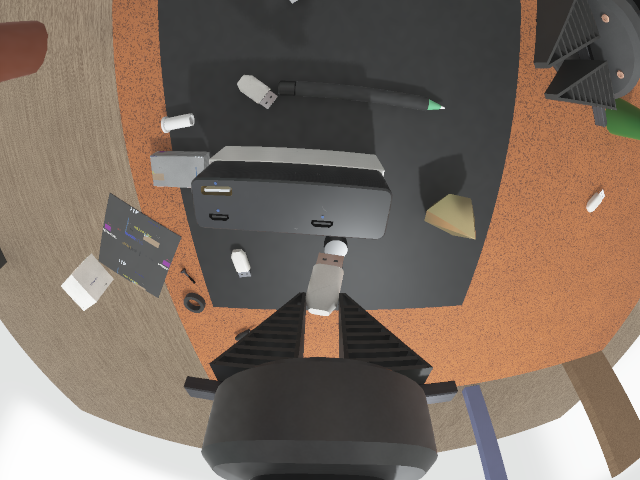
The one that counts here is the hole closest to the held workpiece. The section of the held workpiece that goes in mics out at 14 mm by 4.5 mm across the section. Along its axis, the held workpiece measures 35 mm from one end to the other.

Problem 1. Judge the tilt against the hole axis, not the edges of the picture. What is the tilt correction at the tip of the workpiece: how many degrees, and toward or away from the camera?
18° away from the camera
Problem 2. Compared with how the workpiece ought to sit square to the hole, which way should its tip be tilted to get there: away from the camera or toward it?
Away from the camera
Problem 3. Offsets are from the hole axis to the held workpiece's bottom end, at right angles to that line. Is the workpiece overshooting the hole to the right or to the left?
right
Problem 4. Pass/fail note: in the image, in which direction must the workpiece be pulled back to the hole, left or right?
Left
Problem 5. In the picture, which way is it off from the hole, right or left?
right
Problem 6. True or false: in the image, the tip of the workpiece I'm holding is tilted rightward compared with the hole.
True
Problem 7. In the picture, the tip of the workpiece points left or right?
right
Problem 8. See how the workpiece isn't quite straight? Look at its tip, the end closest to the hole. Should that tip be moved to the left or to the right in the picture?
Left
